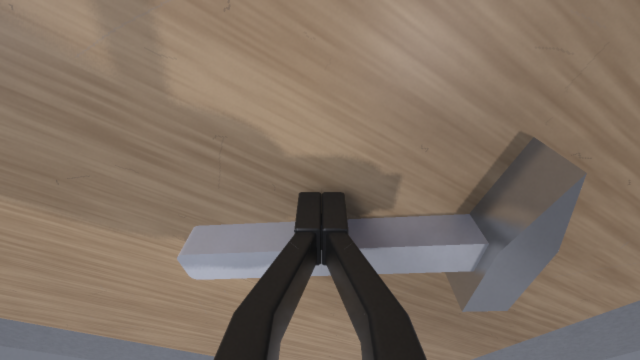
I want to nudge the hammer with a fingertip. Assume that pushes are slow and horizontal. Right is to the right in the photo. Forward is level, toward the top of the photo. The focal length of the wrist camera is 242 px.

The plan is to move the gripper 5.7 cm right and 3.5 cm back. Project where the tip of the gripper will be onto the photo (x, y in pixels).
[422, 256]

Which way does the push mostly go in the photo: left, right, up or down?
right

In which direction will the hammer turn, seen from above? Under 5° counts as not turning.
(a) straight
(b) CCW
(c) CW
b

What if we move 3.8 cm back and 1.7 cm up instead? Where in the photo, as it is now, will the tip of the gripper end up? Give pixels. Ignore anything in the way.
[321, 287]
